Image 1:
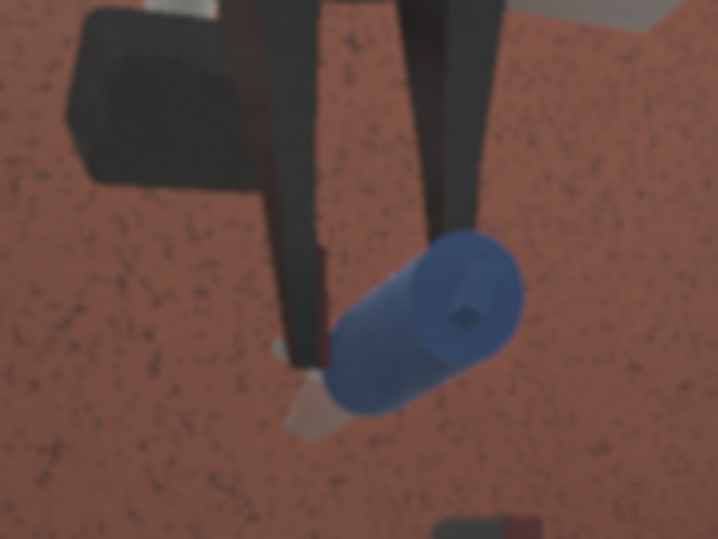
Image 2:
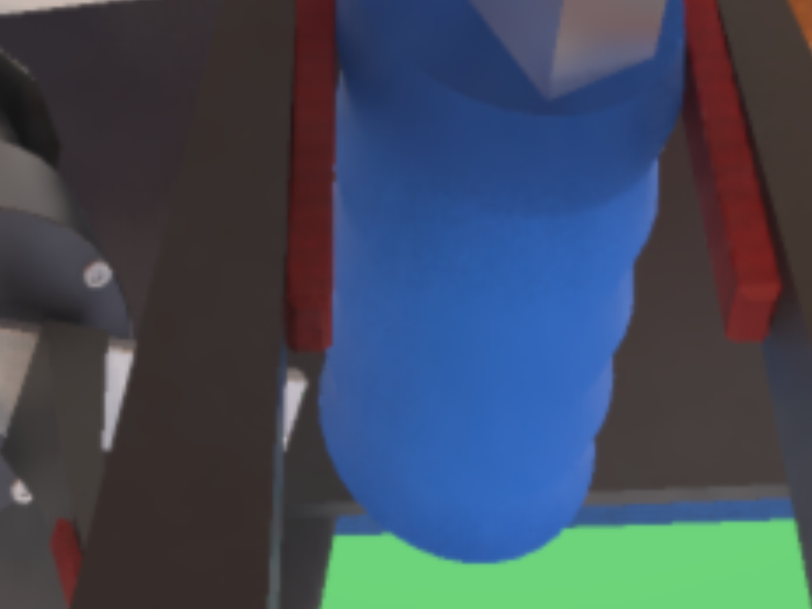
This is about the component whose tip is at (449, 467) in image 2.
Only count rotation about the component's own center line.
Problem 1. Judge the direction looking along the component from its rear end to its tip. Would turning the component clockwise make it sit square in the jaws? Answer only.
yes
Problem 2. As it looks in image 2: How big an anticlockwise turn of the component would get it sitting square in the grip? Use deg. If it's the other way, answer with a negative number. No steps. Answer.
-27
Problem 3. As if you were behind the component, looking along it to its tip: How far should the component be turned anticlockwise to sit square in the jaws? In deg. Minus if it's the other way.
-27
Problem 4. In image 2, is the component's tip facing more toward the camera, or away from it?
away
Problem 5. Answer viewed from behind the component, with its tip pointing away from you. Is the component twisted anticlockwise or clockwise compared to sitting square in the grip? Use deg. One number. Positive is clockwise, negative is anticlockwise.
-27
